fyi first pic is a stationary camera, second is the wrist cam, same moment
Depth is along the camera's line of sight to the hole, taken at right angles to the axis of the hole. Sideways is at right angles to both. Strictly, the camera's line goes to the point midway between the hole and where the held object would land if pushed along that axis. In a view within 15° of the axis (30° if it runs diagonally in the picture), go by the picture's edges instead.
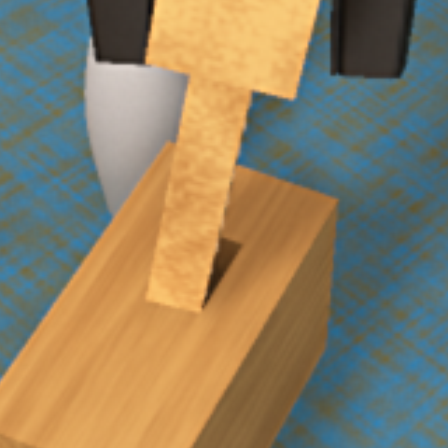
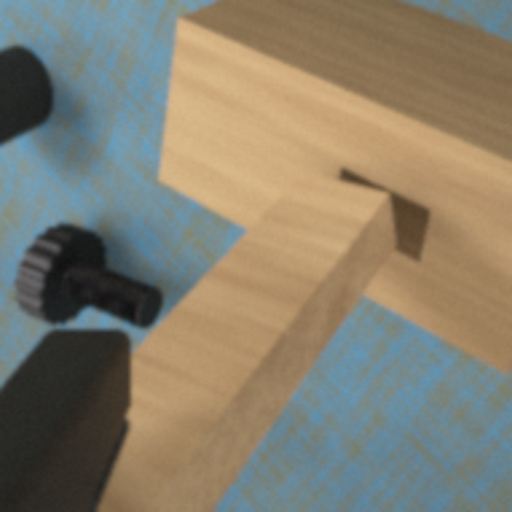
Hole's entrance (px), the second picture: (379, 213)
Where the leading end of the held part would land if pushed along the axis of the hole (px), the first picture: (182, 282)
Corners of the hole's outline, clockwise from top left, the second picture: (341, 166), (430, 209), (419, 262), (332, 217)
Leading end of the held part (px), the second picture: (349, 207)

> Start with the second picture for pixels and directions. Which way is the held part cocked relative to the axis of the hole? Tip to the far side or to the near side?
Near side

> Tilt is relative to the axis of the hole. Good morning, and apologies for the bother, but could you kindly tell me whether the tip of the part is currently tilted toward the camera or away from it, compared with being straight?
Toward
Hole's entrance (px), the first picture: (197, 267)
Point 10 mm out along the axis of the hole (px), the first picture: (198, 228)
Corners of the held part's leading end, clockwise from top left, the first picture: (165, 228), (218, 241), (200, 312), (145, 300)
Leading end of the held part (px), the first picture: (182, 270)
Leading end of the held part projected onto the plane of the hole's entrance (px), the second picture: (358, 198)
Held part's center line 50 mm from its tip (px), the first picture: (224, 75)

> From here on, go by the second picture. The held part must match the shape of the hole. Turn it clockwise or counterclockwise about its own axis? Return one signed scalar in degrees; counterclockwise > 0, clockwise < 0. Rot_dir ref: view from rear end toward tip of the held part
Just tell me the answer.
-14

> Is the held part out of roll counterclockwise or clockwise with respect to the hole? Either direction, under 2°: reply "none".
Counterclockwise
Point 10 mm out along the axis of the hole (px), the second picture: (350, 246)

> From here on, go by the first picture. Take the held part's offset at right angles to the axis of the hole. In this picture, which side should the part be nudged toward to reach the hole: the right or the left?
It should be nudged toward the right.
